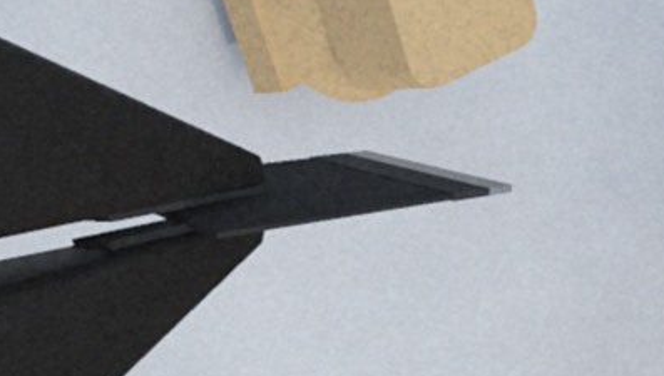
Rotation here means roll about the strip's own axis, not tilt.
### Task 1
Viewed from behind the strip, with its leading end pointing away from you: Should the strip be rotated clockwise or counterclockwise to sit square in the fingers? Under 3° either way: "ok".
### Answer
Counterclockwise
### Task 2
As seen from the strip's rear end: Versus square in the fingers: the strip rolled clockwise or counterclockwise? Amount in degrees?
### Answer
Clockwise, 7°
